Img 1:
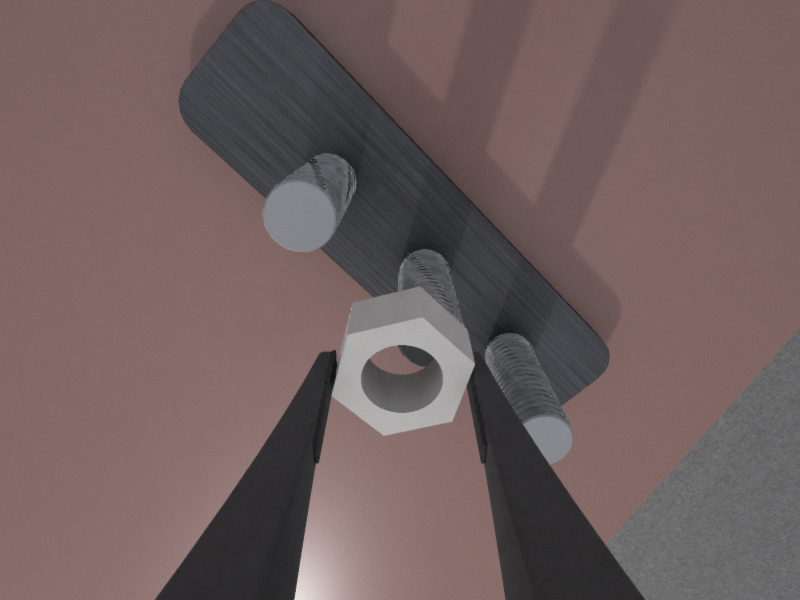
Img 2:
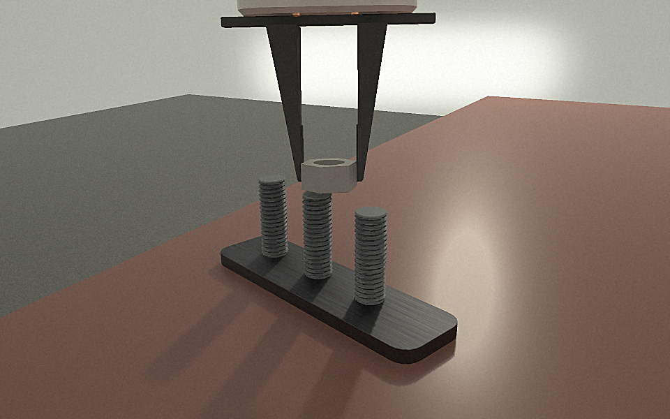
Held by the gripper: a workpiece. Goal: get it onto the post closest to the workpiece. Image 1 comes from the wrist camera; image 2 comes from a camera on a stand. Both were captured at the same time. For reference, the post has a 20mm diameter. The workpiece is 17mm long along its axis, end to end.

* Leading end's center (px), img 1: (401, 344)
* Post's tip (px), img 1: (431, 339)
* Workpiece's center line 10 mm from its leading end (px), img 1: (401, 364)
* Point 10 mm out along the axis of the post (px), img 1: (433, 355)
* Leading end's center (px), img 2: (329, 188)
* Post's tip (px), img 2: (316, 193)
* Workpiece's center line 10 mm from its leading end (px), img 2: (329, 173)
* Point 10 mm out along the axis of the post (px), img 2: (316, 178)
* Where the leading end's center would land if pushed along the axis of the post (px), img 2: (329, 193)
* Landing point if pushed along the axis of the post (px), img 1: (401, 338)

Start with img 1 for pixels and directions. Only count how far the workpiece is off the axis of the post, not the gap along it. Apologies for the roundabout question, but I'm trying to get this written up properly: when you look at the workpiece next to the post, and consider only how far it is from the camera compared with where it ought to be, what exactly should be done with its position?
Move it farther from the camera

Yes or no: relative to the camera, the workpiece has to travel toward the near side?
No

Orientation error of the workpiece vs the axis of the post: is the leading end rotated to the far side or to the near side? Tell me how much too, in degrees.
5° to the near side
